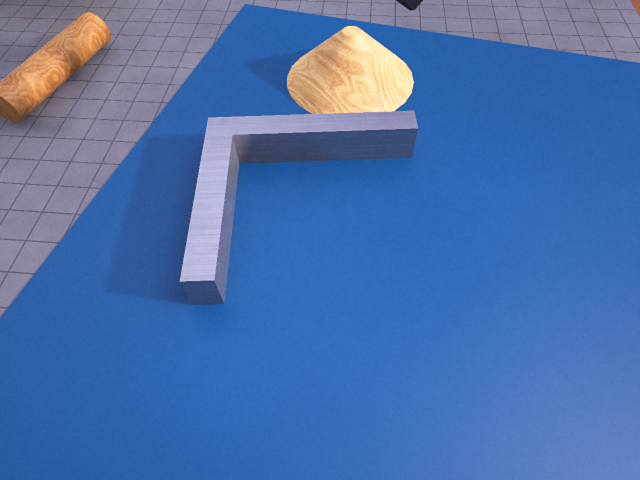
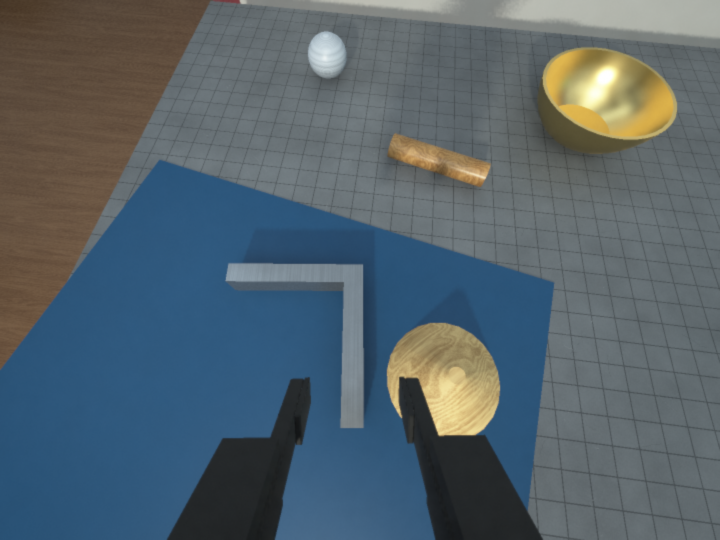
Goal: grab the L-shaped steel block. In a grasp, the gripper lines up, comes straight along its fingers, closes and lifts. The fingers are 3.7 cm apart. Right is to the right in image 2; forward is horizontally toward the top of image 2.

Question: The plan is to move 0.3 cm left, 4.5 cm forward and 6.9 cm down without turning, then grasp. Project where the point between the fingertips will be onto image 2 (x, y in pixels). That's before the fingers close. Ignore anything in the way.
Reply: [351, 320]

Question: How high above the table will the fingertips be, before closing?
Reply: 2.6 cm

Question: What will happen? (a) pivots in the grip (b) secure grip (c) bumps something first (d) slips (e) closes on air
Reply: e

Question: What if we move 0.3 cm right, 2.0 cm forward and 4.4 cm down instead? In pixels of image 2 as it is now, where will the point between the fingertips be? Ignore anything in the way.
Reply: [360, 353]

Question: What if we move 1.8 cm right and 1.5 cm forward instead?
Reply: [395, 353]

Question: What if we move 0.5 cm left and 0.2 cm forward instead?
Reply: [342, 385]

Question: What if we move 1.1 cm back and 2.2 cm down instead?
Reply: [354, 415]

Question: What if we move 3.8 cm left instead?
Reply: [263, 389]

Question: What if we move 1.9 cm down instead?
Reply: [354, 390]

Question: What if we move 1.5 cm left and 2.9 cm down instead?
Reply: [325, 390]

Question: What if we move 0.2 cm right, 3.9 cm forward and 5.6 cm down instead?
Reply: [358, 326]
